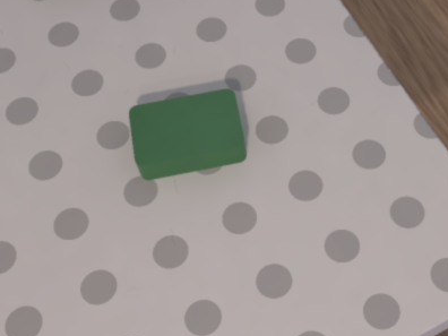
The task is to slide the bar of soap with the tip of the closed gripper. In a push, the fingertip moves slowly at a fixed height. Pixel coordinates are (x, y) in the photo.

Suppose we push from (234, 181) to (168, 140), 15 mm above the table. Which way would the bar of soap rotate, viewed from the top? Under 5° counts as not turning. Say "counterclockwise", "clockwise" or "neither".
clockwise
